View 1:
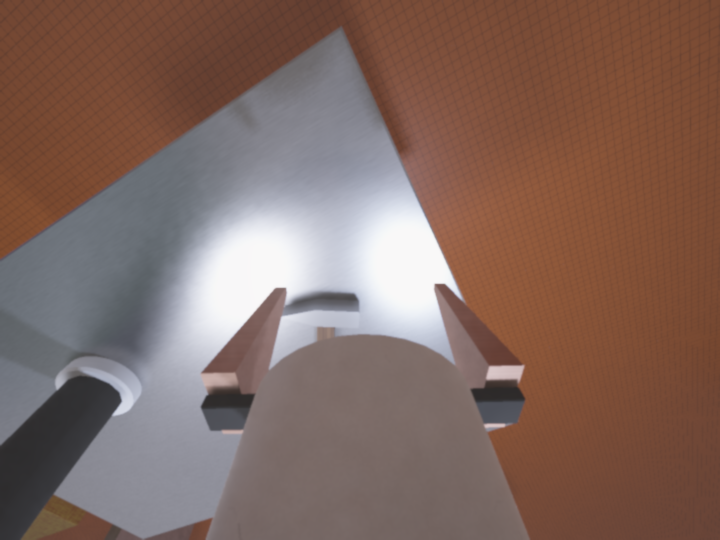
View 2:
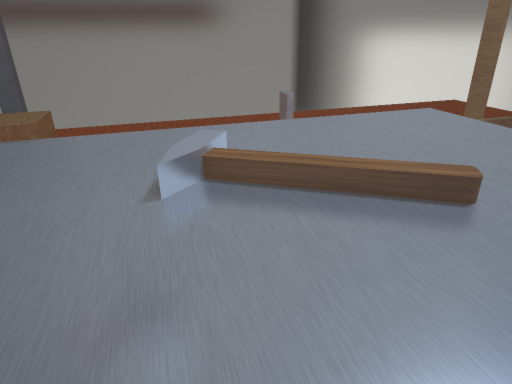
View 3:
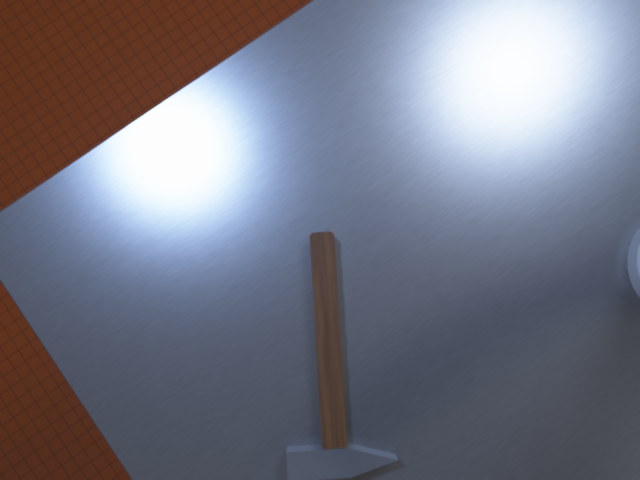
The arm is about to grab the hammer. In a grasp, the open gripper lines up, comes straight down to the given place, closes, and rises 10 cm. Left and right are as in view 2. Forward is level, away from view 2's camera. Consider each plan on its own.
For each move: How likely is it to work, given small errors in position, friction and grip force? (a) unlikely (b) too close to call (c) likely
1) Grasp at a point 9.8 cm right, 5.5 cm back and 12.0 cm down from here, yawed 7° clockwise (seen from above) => a
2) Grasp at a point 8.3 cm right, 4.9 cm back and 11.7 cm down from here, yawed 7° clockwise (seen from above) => a
